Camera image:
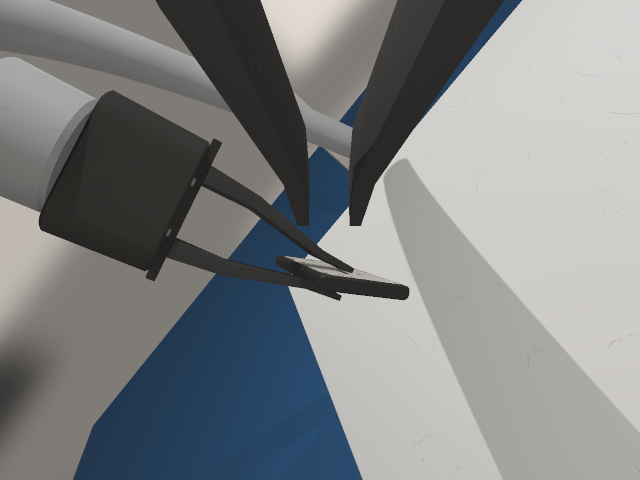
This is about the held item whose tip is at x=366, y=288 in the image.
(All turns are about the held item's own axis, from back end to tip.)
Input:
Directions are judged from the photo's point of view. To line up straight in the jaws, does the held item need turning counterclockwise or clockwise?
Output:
Clockwise
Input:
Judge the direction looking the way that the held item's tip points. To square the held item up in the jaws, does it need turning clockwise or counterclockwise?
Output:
Counterclockwise
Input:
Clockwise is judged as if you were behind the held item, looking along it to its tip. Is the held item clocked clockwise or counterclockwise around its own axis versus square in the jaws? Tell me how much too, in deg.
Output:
15.9° clockwise
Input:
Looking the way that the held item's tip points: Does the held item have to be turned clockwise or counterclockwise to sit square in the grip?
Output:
Counterclockwise
